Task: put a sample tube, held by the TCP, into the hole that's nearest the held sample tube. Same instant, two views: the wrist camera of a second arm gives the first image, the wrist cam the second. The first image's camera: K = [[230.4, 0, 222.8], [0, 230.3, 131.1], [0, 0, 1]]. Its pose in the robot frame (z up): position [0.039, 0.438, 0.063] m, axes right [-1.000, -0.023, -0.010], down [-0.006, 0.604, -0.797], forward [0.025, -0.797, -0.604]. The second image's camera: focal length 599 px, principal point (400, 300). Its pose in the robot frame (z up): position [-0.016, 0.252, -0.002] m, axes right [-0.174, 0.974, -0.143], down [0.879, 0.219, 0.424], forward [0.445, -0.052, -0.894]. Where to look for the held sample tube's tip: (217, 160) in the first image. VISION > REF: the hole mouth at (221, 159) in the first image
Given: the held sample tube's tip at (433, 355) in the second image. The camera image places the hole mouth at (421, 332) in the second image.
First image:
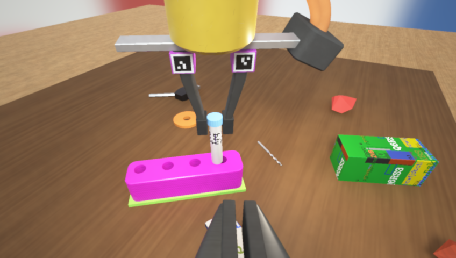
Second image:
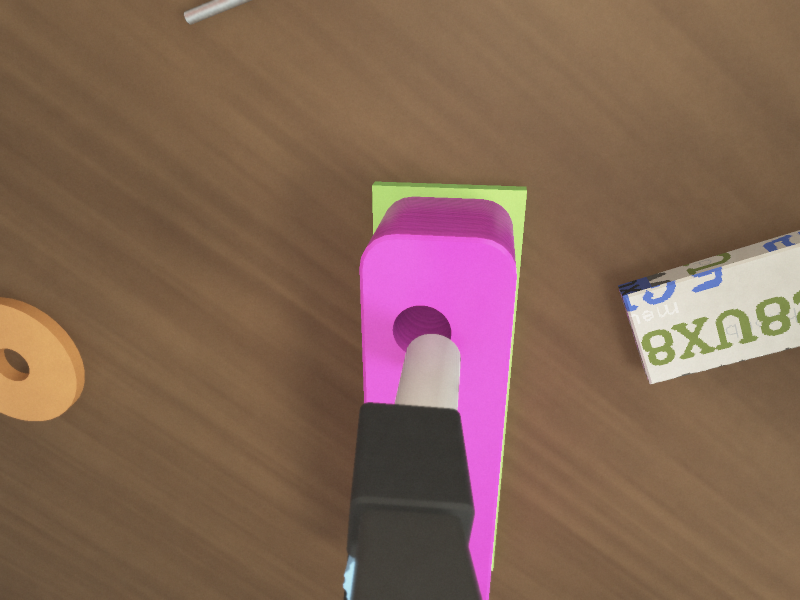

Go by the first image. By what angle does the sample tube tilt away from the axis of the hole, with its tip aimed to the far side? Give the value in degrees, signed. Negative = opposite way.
1
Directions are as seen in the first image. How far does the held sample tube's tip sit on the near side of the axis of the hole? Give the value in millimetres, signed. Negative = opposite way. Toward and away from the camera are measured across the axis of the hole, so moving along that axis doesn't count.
3.3
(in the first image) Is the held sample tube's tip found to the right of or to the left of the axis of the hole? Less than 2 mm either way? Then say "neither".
left
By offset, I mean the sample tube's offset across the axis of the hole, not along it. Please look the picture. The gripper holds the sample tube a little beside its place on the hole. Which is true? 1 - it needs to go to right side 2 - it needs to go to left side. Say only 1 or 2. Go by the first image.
1
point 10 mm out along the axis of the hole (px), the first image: (221, 152)
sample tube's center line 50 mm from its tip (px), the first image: (215, 124)
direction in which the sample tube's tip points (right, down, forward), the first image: [0.03, 0.78, 0.62]
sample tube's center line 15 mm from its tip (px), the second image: (427, 395)
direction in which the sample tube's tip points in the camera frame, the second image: [0.13, -0.44, 0.89]
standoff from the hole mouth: 1.4 mm
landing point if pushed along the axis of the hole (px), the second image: (433, 352)
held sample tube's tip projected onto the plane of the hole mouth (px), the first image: (217, 161)
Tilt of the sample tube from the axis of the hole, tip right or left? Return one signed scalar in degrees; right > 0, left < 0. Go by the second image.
-1
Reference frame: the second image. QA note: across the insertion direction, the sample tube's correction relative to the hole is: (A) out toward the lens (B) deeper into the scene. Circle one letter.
A
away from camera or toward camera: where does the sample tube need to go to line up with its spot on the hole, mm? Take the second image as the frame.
toward camera, 4.4 mm
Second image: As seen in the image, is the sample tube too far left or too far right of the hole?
Too far right
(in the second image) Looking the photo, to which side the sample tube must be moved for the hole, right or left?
Left
